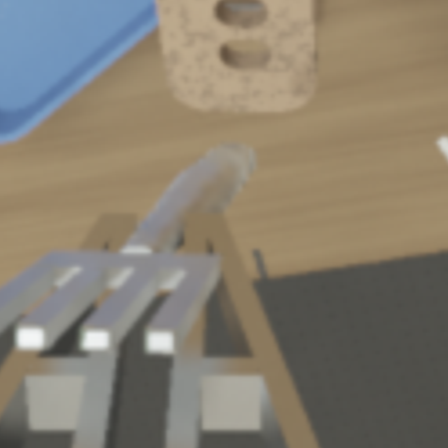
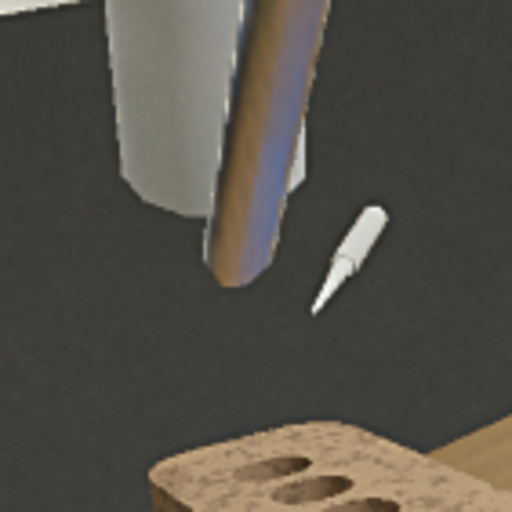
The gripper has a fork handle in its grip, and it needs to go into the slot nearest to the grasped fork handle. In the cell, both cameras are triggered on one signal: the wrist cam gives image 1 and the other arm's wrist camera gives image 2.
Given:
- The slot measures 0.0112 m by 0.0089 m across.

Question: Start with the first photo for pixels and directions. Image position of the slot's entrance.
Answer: [245, 54]
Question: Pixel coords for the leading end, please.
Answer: [233, 159]
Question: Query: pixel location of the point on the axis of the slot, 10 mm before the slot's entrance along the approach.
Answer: [240, 88]
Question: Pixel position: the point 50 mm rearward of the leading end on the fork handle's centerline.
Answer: [207, 187]
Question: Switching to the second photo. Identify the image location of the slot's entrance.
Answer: [272, 468]
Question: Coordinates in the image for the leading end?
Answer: [234, 273]
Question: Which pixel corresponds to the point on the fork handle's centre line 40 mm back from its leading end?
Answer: [282, 20]
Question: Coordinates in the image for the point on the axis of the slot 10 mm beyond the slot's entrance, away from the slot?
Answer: [262, 397]
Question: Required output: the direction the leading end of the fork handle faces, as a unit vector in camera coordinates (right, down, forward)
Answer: [-0.18, 0.50, 0.85]
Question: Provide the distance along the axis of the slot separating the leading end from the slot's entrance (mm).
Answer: 26.2 mm
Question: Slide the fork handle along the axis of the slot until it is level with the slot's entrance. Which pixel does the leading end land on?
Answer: [261, 462]
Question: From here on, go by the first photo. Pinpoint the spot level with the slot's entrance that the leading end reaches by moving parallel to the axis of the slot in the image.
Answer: [246, 67]
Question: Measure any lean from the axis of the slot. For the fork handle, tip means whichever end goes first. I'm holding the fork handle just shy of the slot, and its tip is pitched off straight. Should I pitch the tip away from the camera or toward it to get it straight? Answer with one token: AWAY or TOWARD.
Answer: TOWARD
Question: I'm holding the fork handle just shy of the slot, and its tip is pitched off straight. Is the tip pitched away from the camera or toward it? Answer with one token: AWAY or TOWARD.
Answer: AWAY
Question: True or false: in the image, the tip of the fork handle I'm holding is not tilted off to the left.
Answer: True
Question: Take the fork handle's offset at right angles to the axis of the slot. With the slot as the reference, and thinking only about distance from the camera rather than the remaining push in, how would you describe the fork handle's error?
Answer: Further from the camera than the target
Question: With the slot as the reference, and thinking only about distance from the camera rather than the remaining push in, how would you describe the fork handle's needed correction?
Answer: Closer to the camera
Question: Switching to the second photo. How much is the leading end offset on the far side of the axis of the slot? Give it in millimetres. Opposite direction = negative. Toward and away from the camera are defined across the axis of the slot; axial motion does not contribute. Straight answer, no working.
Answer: 3.4
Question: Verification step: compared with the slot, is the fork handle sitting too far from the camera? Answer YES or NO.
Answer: YES
